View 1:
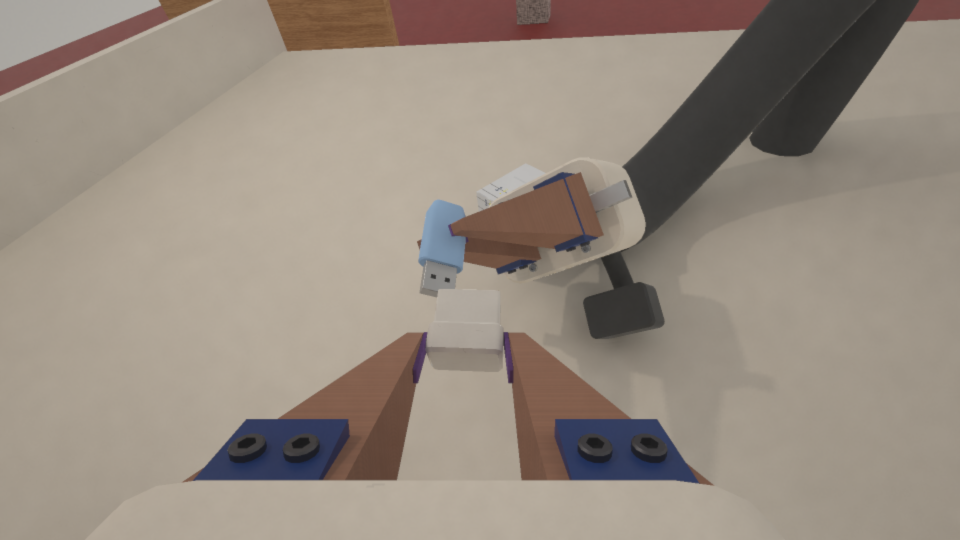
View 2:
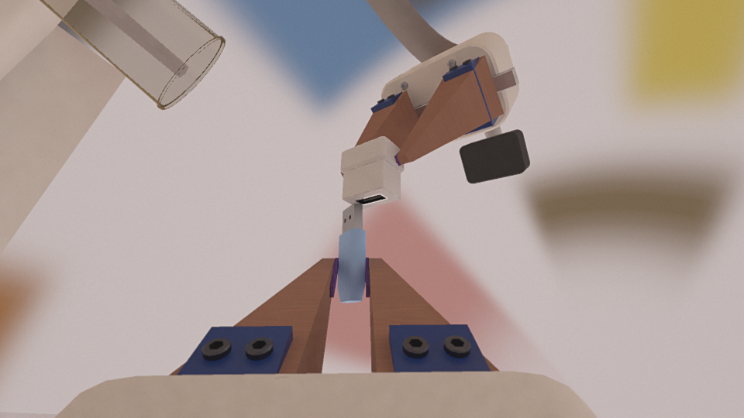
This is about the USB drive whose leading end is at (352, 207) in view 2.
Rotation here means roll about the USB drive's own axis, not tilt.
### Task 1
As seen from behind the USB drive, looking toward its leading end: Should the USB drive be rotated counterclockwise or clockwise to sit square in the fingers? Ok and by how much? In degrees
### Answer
Counterclockwise, 27 degrees

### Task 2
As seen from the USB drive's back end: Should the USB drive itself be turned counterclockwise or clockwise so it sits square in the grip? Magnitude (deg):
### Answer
Counterclockwise, 27 degrees

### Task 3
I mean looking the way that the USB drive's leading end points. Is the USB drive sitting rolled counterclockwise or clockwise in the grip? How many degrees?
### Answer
Clockwise, 27 degrees

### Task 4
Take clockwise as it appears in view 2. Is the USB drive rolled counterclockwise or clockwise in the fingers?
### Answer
Clockwise
